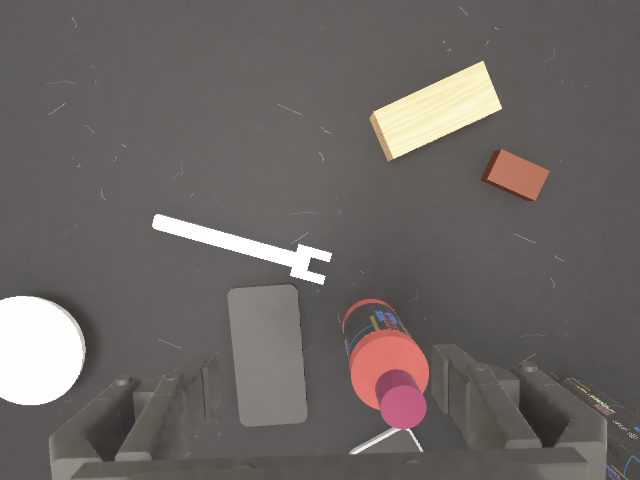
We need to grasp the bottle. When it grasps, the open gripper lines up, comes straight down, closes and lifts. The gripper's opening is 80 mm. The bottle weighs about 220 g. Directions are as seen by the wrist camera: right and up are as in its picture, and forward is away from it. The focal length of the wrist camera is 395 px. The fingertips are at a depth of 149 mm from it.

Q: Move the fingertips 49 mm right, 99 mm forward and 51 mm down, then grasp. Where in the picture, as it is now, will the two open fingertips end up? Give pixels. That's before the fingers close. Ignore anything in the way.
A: [337, 402] and [464, 398]

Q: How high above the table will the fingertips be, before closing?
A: 143 mm

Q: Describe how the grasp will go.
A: It's held firmly, and lifts cleanly.

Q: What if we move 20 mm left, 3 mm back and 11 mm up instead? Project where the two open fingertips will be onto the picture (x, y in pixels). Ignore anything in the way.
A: [162, 349] and [378, 342]

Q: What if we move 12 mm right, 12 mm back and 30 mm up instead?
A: [244, 301] and [473, 294]

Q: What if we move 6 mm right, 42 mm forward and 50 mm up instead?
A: [254, 243] and [419, 238]

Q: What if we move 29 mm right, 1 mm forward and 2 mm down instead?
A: [295, 380] and [505, 373]
